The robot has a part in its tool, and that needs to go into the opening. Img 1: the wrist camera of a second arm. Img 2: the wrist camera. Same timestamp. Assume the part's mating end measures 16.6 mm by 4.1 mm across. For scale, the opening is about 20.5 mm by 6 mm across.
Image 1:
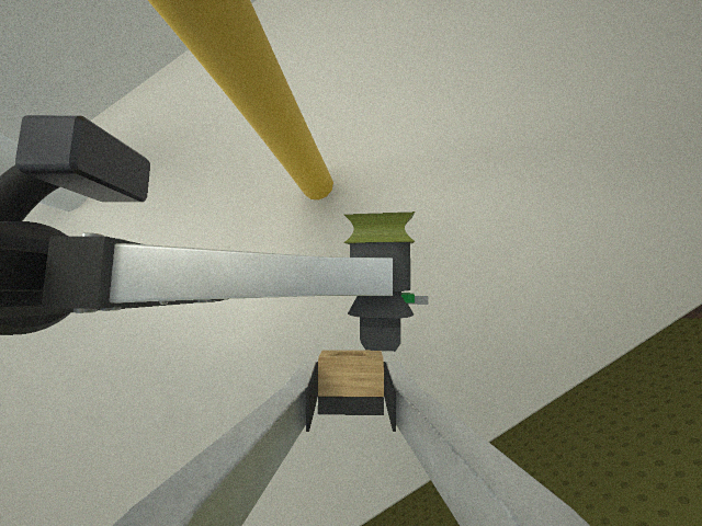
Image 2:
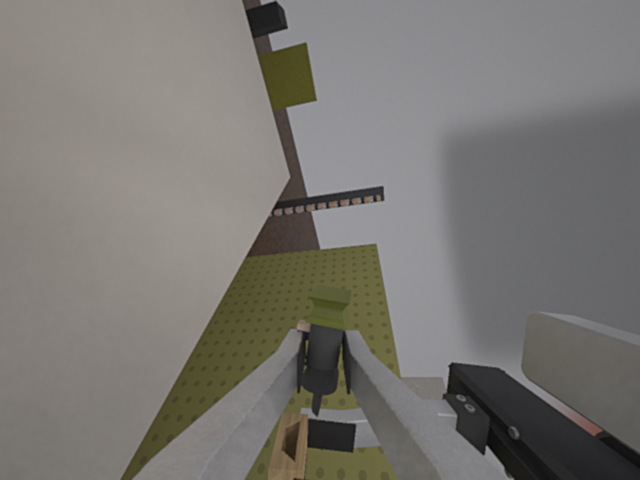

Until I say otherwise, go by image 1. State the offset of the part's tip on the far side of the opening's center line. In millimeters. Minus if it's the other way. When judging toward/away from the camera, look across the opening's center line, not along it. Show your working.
Image 1: tip at (380, 349), opening at (351, 353)
Image 2: tip at (316, 407), opening at (290, 437)
Let g be the gap along the axis, d the offset away from image 1's camera, and s the offset to the right in image 1
s ≈ 12.7 mm
In image 1 it looks 1.6 mm out along the axis: 0.97 g + 0.25 d - 0.01 s = 1.6
In image 2 it looks 11.6 mm across the axis (right is positive): -0.99 d + 0.14 s = 11.6
Solving: g = 4.3 mm, d = -9.9 mm
Final answer: -9.9

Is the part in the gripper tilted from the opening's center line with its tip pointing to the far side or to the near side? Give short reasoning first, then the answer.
If it were straight, the part would be seen about 76° from end-on
It's seen about 71° from end-on
Its back end leans 76 - 71 = 5° to the near side, so its tip points to the far side
Final answer: far side

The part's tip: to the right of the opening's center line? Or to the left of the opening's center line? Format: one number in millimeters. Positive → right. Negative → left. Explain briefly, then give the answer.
Tip at (380, 349), opening at (351, 353)
Gap along the axis ≈ 4.4 mm
Pushed straight in, it lands at (380, 360)
Its miss has a component of 29.4 px right
Scale that way ≈ 2.31 px/mm
Offset = 29.4 / 2.31 = 12.7 mm
Final answer: 12.7

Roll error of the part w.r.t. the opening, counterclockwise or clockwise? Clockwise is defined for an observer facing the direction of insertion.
clockwise

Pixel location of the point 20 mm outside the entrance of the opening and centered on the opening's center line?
(351, 309)

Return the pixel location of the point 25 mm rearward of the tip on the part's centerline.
(380, 289)

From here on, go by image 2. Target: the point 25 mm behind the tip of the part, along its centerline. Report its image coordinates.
(323, 355)

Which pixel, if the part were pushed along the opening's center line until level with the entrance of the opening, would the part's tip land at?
(316, 416)

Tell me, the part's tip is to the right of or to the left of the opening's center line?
right
